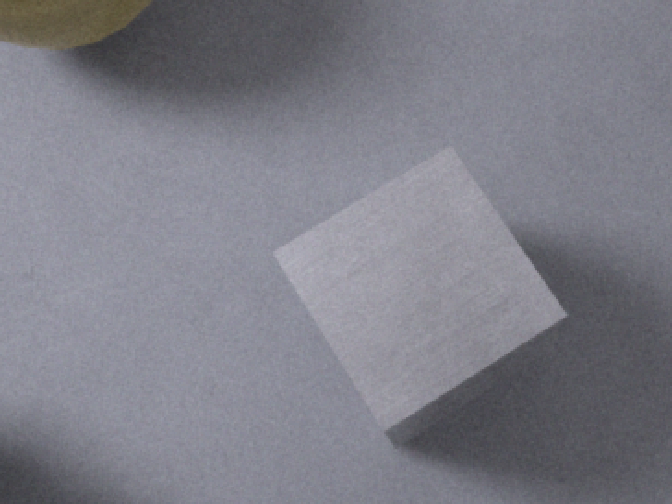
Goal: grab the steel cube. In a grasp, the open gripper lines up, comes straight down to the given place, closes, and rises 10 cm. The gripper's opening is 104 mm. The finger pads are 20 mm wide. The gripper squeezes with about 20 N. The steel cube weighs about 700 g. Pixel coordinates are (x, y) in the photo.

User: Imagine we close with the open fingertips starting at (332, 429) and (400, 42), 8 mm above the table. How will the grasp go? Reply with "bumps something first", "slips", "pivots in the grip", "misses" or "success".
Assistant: slips
